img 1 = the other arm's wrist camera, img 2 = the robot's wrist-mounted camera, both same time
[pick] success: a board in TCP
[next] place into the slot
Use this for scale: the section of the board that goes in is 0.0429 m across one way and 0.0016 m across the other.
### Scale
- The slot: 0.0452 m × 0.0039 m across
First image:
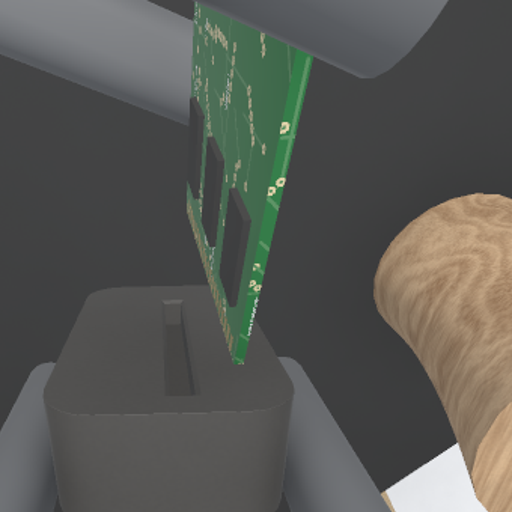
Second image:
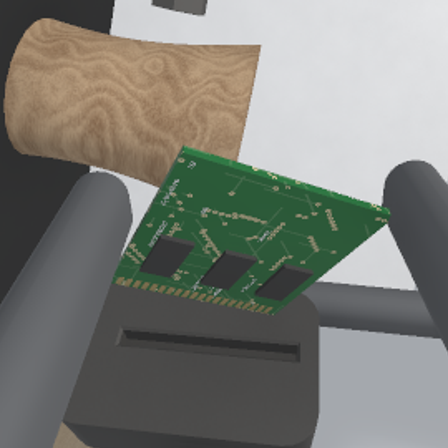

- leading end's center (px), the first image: (210, 275)
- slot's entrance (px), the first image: (176, 336)
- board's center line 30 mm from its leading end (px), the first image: (227, 107)
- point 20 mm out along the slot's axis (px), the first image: (175, 230)
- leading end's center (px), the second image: (196, 297)
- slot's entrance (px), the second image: (207, 343)
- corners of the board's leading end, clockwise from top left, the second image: (111, 276), (272, 309), (272, 315), (109, 283)
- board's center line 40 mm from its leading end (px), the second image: (273, 211)
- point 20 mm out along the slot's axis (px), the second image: (200, 305)
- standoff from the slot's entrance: 11.0 mm
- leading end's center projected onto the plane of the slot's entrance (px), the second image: (200, 318)
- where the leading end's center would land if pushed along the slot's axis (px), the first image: (209, 329)
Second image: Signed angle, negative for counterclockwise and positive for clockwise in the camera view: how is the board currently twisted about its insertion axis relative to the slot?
-7°
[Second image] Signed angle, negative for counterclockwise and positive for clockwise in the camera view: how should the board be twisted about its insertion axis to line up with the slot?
7°
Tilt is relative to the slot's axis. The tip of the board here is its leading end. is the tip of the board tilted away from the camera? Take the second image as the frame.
yes
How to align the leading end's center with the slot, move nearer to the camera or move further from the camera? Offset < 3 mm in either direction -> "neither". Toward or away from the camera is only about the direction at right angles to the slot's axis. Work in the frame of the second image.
nearer
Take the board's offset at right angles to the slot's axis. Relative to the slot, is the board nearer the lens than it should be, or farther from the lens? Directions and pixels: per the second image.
Farther
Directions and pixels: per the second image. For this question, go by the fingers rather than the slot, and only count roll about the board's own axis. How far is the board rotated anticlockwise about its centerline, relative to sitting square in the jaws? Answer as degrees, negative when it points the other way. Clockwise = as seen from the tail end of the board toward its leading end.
-1
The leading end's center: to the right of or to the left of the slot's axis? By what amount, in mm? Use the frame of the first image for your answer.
right, 6.4 mm
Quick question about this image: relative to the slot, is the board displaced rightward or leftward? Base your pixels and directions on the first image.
It's displaced rightward.
